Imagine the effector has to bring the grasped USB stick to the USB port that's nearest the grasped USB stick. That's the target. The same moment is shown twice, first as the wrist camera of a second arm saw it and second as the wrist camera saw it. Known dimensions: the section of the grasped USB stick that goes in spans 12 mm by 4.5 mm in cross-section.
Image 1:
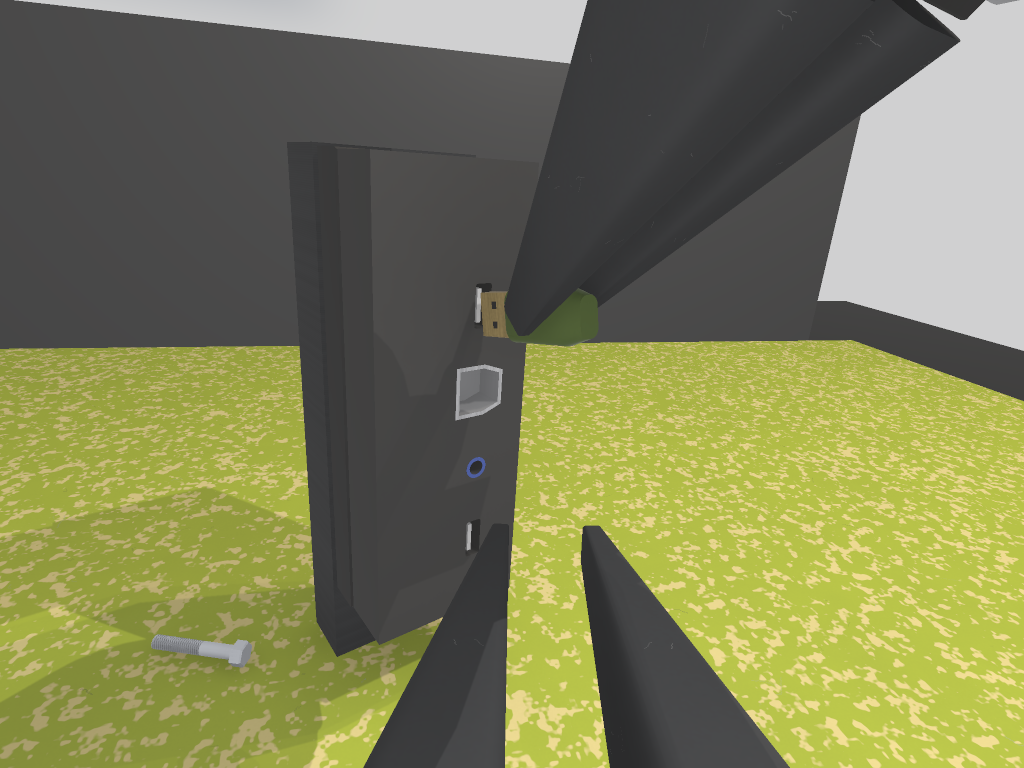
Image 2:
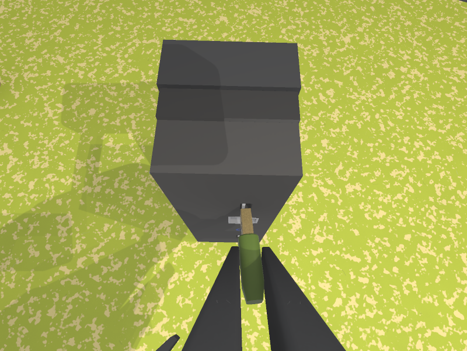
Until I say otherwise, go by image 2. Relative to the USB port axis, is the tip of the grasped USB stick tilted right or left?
left
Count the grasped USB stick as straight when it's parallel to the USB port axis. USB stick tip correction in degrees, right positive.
6
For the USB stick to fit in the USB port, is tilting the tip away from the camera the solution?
No
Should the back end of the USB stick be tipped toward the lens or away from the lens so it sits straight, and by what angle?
Away from the lens, 10°
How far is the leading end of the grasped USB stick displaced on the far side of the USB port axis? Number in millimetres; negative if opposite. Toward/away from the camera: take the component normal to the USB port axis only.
1.7
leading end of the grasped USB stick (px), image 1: [487, 313]
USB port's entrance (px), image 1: [483, 306]
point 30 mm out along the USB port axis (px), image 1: [552, 331]
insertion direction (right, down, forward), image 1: [-0.59, -0.30, 0.75]
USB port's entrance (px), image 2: [245, 207]
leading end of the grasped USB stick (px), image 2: [245, 213]
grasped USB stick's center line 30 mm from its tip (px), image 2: [252, 282]
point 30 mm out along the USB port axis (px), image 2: [245, 277]
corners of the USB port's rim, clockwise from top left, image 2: [240, 203], [252, 203], [250, 211], [239, 211]
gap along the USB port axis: 2.5 mm
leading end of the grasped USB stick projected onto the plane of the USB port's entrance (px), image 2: [245, 208]
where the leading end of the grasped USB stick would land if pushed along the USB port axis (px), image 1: [482, 311]
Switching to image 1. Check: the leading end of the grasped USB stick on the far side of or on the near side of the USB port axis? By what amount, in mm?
far side, 0.5 mm
